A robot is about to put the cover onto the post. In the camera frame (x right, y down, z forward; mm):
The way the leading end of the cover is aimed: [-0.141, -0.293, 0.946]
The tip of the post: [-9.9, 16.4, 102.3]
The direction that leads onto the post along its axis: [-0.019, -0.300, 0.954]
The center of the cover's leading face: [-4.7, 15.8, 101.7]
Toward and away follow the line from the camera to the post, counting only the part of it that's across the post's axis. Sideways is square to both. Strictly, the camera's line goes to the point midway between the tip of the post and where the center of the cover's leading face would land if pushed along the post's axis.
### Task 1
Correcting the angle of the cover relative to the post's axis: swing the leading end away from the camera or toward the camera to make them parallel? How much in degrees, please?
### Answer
Toward, 1.1°
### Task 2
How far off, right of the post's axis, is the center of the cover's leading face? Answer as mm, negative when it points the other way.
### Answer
+5
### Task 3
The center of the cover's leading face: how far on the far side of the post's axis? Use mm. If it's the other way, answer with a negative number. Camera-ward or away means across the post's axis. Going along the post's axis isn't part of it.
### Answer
-1
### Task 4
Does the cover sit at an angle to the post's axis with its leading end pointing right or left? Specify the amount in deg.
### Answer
Left, 6.9°
